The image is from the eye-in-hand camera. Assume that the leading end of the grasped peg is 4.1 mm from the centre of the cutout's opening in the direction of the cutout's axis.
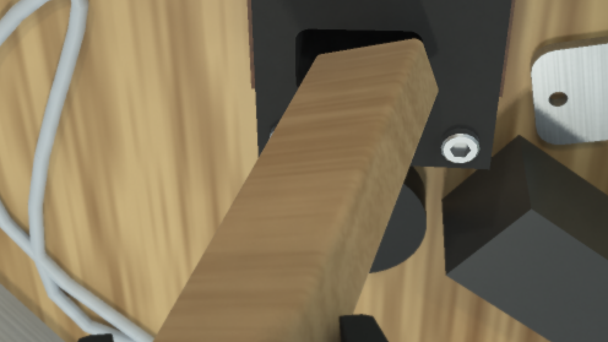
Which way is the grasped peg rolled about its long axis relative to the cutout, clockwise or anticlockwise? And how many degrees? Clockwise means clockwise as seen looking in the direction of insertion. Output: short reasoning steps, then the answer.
Across its tip, its midline runs from (324, 82) to (430, 66)
Matched to the cutout, that would run from (320, 66) to (433, 84)
So it's rolled about 20° anticlockwise
=> 20° anticlockwise
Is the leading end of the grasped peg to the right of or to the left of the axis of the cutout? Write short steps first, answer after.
Tip at (375, 74), cutout at (357, 63)
Gap along the axis ≈ 4.1 mm
Pushed straight in, it lands at (376, 61)
Its miss has a component of 18.3 px to the right
Scale that way ≈ 6.12 px/mm
Offset = 18.3 / 6.12 = 3.0 mm
=> Right
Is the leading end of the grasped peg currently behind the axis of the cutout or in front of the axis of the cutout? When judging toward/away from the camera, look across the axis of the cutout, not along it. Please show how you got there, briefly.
Tip at (375, 74), cutout at (357, 63)
Gap along the axis ≈ 4.1 mm
Pushed straight in, it lands at (376, 61)
Its miss has a component of 3.3 px toward the viewer
Scale that way ≈ 5.09 px/mm
Offset = 3.3 / 5.09 = 0.6 mm
=> In front
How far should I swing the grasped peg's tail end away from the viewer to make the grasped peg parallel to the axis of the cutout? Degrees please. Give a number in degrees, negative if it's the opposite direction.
-1
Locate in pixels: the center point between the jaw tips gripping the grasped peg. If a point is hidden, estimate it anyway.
(226, 333)
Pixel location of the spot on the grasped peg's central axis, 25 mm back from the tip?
(331, 167)
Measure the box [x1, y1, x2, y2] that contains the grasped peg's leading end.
[313, 37, 440, 109]
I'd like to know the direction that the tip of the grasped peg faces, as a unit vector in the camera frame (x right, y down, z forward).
[0.39, -0.57, 0.72]
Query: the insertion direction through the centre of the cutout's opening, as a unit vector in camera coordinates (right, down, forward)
[0.16, -0.59, 0.79]
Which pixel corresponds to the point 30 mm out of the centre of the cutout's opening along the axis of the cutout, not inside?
(350, 177)
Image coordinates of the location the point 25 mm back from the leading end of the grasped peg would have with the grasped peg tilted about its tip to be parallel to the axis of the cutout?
(372, 171)
